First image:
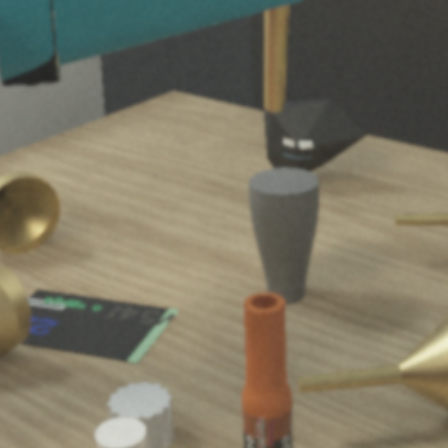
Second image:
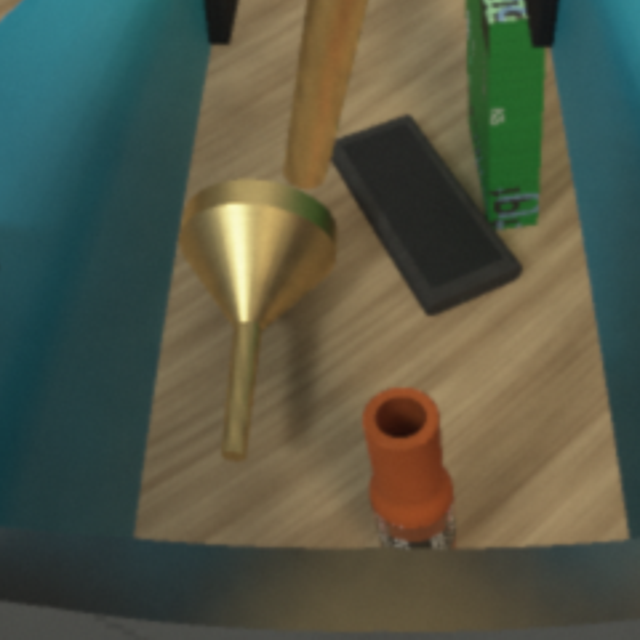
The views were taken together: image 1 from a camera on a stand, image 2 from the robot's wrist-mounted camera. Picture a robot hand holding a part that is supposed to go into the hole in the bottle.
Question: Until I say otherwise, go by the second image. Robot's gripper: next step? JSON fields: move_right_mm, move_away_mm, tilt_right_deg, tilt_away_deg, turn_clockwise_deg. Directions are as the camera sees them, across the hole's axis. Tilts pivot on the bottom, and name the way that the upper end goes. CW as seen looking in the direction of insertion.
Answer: {"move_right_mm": 9.5, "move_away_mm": -8.9, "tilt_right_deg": -13, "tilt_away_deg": 2, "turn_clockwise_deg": 0}
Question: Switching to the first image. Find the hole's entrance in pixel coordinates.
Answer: [264, 301]
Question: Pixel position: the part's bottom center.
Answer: [274, 107]
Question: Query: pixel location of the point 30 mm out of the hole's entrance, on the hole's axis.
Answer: [262, 227]
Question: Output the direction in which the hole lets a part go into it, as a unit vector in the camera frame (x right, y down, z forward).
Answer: [0.03, 0.96, 0.29]
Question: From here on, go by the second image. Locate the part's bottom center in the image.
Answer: [304, 173]
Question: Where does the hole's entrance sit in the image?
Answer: [400, 417]
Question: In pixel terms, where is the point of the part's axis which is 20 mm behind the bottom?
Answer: [321, 84]
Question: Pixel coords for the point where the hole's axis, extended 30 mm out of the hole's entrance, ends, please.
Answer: [391, 345]
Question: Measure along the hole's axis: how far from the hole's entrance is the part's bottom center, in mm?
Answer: 71.3 mm
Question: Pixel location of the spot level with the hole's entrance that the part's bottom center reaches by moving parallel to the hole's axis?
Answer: [347, 388]
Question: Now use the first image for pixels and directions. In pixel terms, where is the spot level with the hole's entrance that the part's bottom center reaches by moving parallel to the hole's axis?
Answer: [278, 286]
